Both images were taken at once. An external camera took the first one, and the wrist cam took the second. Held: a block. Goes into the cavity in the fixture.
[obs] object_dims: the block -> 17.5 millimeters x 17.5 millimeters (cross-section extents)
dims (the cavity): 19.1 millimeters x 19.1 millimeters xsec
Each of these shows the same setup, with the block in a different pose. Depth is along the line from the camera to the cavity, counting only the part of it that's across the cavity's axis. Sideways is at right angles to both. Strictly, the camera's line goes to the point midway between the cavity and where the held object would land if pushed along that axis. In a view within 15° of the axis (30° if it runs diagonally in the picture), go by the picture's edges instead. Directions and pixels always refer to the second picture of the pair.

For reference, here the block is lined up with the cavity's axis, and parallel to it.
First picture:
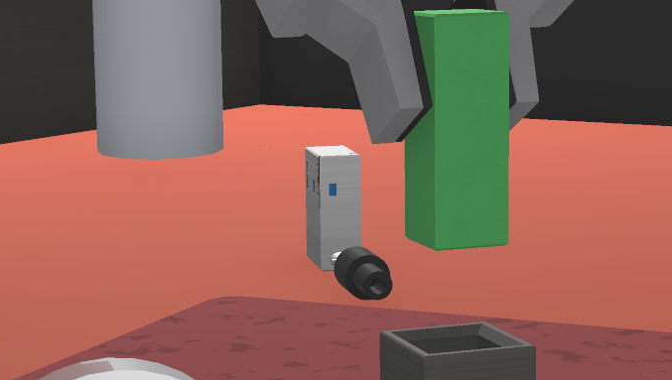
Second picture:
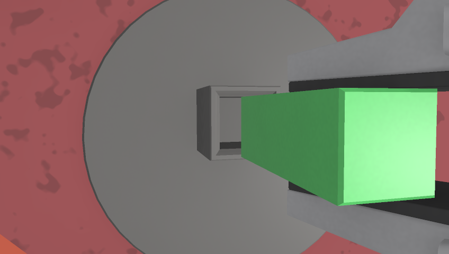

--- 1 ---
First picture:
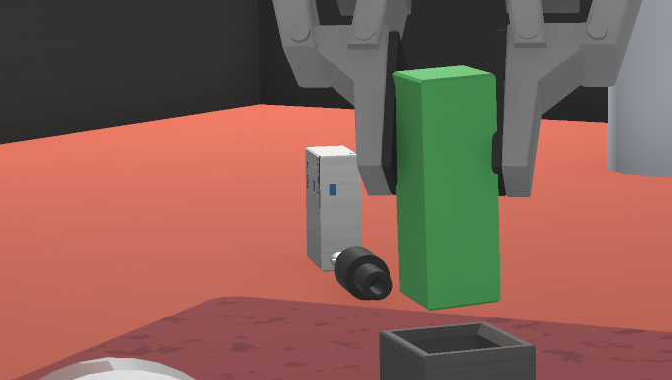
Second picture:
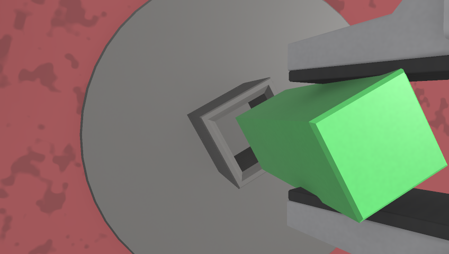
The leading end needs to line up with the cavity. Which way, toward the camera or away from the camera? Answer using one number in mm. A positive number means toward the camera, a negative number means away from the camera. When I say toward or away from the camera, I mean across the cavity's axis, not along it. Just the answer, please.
2.3
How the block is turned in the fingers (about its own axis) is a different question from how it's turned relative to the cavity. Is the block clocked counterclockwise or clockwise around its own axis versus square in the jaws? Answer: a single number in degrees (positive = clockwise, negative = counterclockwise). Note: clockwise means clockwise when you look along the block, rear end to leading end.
-28
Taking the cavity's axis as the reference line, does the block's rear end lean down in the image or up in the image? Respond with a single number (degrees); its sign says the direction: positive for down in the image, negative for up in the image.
-1
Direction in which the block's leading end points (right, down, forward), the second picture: [-0.18, -0.02, 0.98]

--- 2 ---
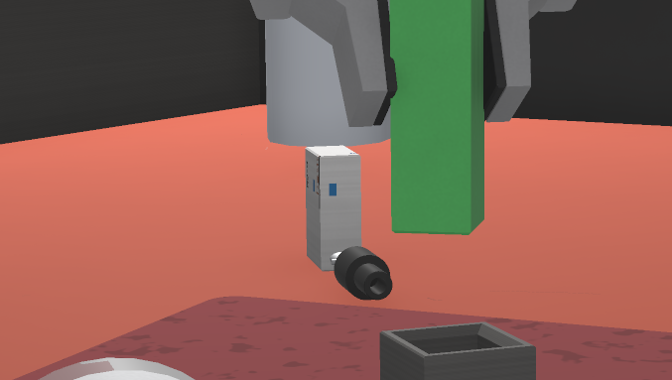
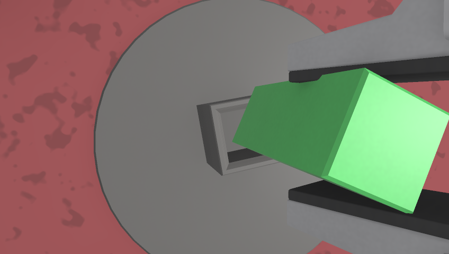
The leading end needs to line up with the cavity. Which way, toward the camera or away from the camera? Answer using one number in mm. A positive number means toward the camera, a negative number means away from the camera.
-3.6
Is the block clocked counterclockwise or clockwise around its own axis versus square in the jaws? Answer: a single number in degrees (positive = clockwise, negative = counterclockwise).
24
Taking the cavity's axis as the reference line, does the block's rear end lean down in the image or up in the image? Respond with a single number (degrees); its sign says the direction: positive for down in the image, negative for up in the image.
0
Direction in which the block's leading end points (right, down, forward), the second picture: [-0.24, -0.04, 0.97]

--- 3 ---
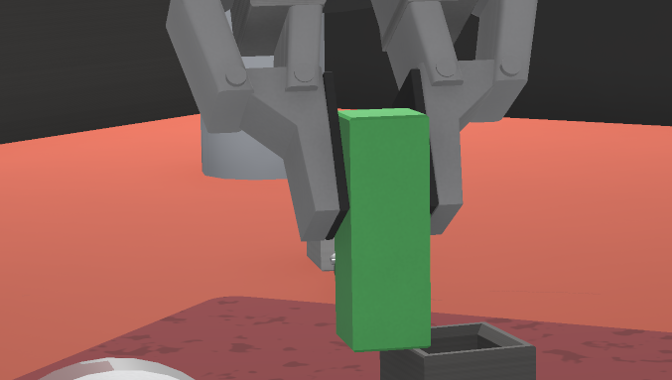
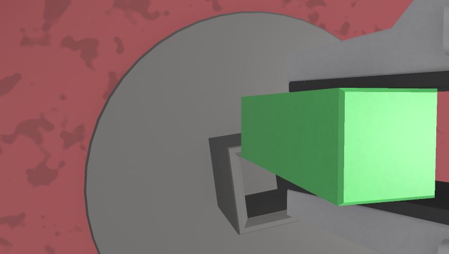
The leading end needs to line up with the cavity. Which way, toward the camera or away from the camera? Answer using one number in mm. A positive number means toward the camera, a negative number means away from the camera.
-8.9
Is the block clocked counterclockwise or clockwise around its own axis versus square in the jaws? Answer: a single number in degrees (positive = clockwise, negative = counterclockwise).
0
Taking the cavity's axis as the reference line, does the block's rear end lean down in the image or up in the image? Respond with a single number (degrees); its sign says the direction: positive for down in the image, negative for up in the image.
0
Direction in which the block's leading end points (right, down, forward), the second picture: [-0.24, -0.04, 0.97]
